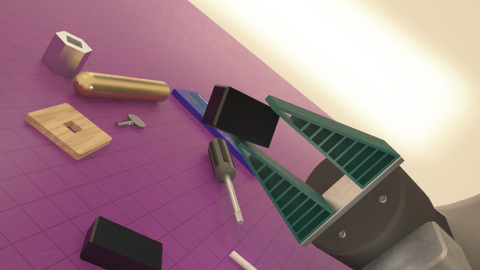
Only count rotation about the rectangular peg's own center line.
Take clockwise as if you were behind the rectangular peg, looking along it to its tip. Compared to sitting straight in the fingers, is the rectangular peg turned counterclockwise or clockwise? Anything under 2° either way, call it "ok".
Clockwise
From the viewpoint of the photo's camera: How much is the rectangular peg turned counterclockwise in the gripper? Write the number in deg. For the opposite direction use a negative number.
28
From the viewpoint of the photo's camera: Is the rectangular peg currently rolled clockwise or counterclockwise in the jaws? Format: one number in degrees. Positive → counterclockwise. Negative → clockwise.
28
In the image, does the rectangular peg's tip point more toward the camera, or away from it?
Toward
